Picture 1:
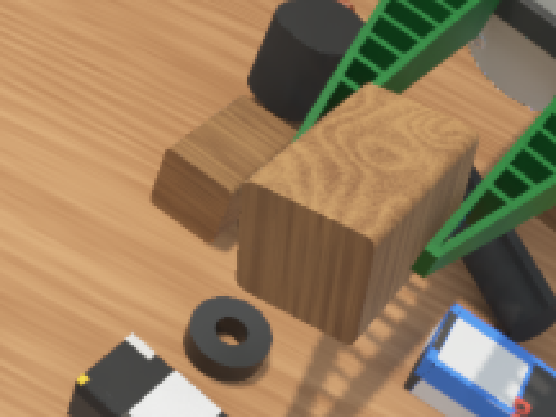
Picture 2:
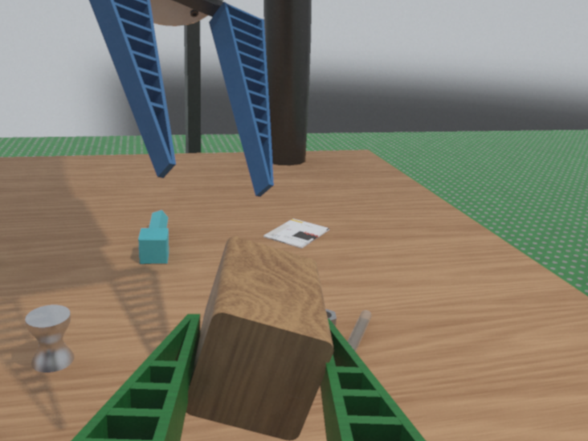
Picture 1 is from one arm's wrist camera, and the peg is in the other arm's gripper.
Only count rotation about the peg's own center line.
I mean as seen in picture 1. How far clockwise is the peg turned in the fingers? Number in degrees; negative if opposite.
-15
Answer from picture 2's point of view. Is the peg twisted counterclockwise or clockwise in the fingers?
Clockwise
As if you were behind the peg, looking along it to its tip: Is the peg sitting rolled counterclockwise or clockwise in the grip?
Clockwise
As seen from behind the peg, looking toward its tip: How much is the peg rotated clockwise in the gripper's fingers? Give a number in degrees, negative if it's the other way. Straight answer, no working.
15
